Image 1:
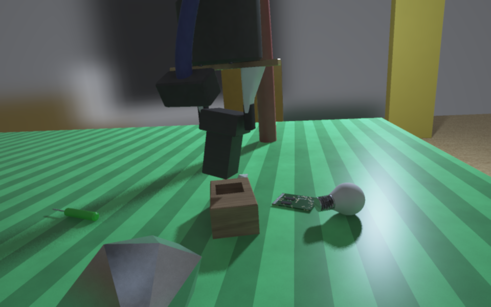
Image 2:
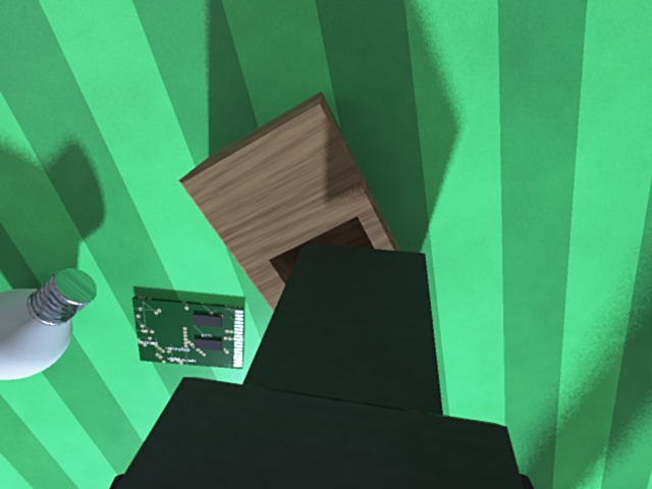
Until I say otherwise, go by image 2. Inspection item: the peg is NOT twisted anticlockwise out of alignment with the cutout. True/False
True
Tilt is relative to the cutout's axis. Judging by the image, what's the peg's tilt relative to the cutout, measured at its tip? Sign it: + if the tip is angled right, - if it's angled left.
11°
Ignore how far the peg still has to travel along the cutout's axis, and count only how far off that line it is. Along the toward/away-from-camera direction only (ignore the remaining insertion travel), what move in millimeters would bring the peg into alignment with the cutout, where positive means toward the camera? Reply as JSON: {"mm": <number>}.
{"mm": -6.1}
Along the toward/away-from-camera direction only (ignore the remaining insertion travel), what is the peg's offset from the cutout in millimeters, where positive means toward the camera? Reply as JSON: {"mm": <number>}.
{"mm": 6.1}
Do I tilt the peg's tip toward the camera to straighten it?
No.
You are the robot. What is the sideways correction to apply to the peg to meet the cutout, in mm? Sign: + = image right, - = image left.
-7.1 mm
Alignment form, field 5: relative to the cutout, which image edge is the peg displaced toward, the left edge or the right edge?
Right edge
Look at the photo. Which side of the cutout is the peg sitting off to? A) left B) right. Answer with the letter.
B
